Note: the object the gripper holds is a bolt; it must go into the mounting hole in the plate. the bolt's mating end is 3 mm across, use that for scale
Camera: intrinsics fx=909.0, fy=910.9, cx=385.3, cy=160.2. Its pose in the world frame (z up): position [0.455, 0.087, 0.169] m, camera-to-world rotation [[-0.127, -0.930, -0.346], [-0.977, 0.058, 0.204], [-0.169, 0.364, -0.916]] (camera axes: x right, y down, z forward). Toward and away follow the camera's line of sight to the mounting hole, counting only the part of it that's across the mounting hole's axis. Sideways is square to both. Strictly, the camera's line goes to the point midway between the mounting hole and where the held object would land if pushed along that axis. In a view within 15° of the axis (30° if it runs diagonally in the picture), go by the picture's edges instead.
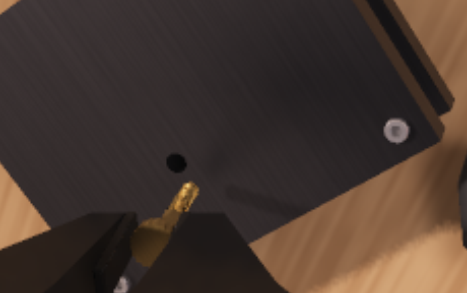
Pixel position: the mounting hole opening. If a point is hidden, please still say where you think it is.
(176, 163)

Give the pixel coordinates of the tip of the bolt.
(190, 190)

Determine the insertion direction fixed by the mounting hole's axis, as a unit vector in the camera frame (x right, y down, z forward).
[0.17, -0.36, 0.92]

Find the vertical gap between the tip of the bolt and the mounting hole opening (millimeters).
5.1

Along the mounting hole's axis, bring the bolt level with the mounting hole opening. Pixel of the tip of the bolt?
(200, 179)

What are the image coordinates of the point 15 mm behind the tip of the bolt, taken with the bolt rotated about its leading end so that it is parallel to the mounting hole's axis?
(156, 226)

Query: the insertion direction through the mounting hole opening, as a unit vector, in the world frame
[0.00, 0.00, -1.00]

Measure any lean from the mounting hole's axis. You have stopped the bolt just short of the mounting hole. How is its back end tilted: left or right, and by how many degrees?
Right, 3°

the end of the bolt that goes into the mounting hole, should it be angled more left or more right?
right

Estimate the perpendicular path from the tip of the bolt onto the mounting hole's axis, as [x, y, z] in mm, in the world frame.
[3.3, 4.0, 0.0]

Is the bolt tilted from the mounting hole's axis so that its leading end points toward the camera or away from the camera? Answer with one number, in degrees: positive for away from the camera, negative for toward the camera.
+11

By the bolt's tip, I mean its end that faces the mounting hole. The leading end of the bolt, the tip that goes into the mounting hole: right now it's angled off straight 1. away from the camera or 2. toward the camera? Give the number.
1

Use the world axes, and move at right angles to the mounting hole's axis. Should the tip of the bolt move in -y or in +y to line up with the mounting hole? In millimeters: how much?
4.0 mm +y

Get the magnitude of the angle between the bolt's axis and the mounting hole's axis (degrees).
11
